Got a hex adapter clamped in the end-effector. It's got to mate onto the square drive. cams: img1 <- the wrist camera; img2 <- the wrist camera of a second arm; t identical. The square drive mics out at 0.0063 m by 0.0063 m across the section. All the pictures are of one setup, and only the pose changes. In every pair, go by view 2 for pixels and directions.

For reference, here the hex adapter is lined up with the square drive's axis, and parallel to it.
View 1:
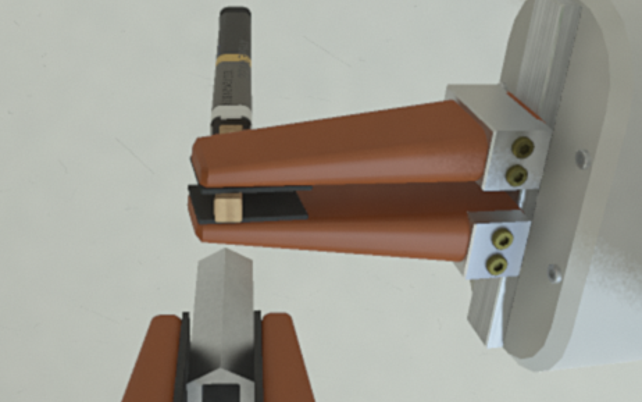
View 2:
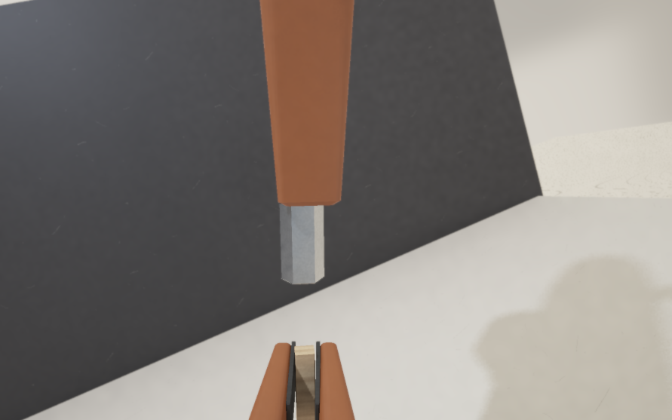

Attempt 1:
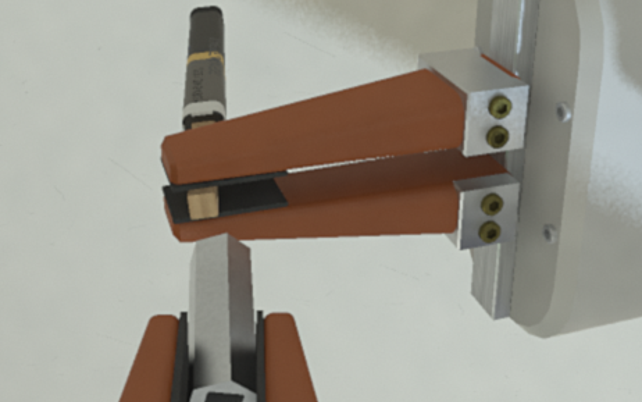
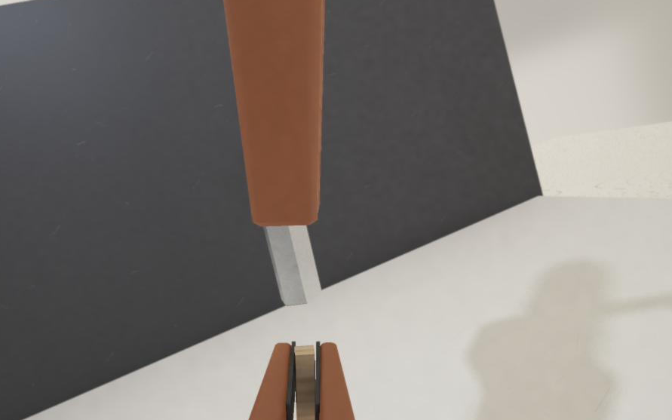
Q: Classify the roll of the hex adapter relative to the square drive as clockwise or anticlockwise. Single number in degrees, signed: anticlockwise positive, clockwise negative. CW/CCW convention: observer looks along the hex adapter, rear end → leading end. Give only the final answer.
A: -19
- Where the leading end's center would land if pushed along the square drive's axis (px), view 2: x=303, y=355
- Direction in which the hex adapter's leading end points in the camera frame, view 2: [0.21, 0.96, 0.19]
